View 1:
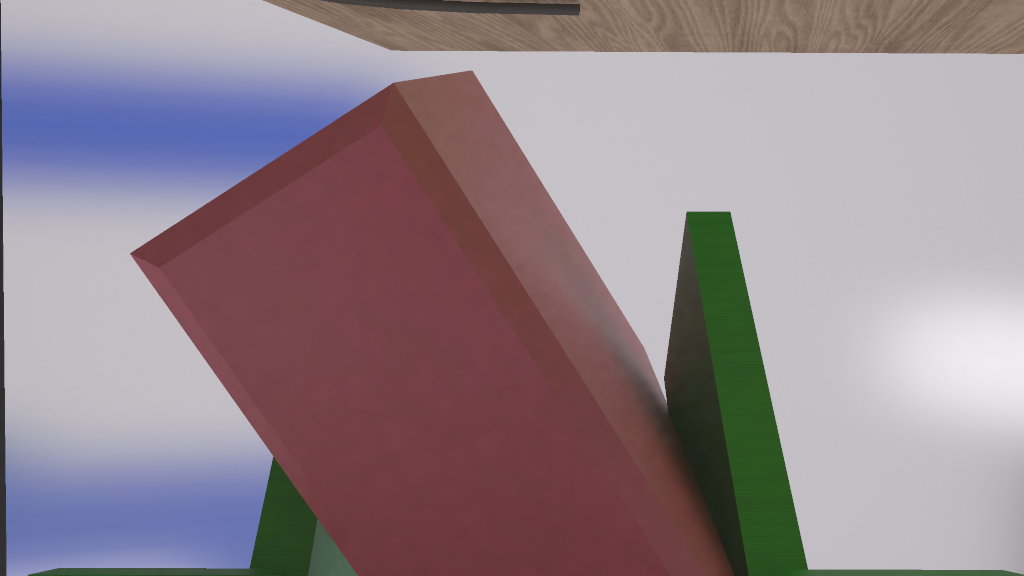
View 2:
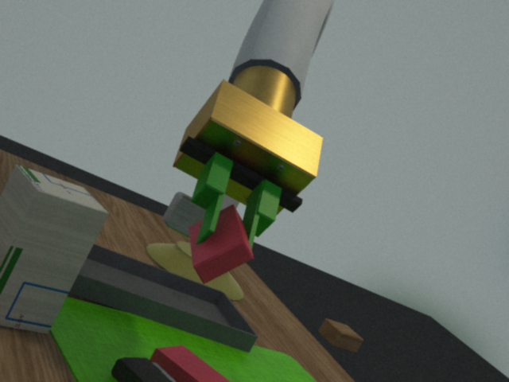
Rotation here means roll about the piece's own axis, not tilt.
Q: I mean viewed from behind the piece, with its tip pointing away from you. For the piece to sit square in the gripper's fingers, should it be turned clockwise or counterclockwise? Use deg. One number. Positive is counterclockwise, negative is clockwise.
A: -32
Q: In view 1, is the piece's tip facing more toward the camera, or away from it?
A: Away
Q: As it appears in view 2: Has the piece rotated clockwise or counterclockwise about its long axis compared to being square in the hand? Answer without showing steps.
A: Clockwise
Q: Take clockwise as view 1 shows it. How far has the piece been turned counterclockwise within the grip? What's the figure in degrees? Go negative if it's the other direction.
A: 32
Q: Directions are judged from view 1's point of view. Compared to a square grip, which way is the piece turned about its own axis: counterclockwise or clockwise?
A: Counterclockwise
